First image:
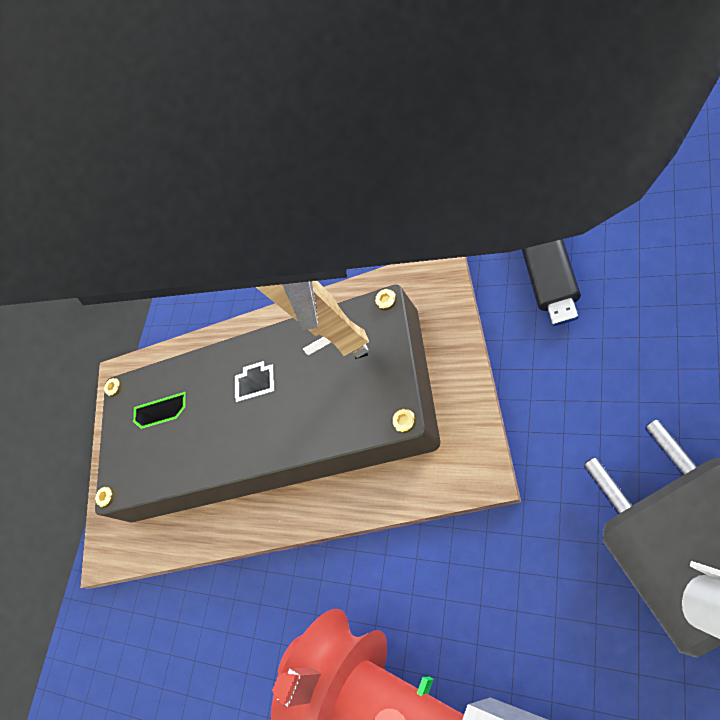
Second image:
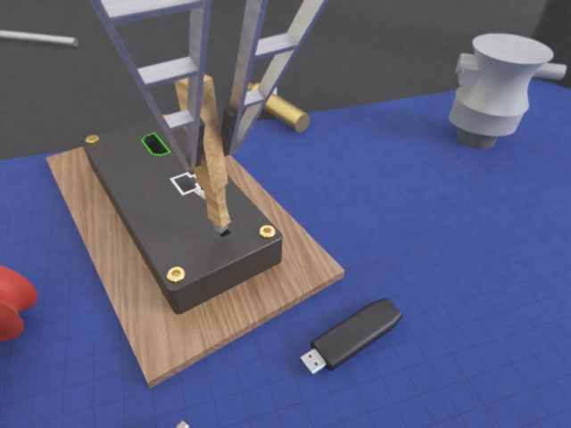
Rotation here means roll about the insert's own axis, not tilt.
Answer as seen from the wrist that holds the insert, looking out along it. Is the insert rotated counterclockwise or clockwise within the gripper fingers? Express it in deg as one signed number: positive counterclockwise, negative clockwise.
14
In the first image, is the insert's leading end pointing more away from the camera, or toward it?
Away
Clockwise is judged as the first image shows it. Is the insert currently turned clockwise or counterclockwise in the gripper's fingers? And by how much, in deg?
Counterclockwise, 14°
